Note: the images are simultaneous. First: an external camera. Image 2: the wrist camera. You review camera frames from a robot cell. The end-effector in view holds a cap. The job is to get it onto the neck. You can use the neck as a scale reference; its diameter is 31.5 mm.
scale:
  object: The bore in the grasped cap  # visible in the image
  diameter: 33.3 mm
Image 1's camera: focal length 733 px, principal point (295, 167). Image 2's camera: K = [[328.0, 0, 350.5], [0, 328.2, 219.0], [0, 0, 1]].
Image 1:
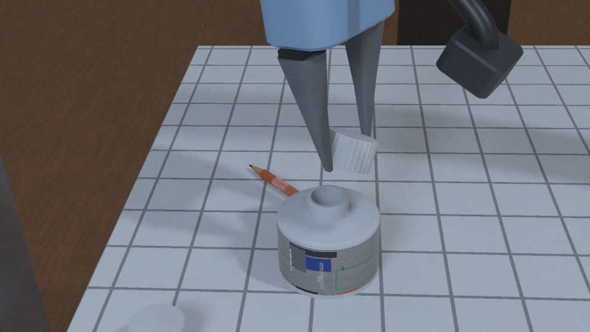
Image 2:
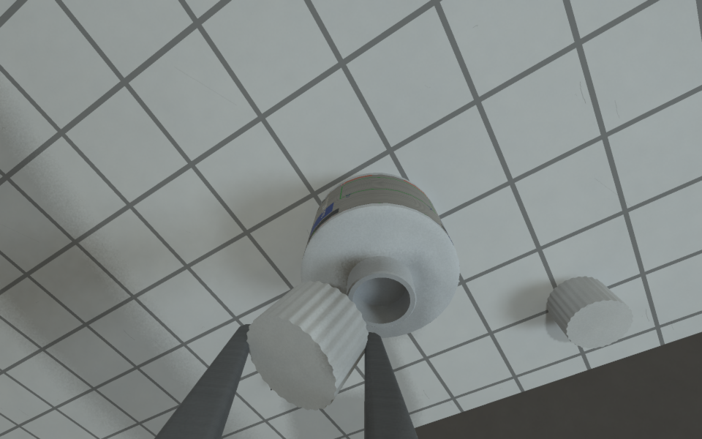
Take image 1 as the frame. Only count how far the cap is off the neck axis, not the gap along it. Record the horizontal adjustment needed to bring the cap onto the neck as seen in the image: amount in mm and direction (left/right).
12.6 mm left
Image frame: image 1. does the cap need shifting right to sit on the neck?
no
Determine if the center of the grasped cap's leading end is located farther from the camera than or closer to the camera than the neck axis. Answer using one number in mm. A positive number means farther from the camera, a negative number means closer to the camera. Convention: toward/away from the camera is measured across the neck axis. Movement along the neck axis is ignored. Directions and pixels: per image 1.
19.9
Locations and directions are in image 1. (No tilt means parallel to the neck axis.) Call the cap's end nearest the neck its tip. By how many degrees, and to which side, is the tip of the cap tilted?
16° to the left
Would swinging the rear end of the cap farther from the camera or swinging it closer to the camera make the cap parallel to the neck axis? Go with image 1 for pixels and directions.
Closer
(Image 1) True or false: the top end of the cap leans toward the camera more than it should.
False
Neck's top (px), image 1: (328, 195)
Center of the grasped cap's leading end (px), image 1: (344, 165)
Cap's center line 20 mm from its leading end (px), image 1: (352, 140)
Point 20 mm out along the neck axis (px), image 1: (327, 173)
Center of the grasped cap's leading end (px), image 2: (325, 323)
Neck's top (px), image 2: (381, 301)
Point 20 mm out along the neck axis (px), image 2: (384, 334)
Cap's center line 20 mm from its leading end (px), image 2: (296, 355)
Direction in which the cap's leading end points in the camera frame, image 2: [0.47, -0.32, 0.82]
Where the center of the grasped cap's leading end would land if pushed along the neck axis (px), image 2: (328, 300)
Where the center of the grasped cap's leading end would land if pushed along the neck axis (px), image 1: (344, 181)
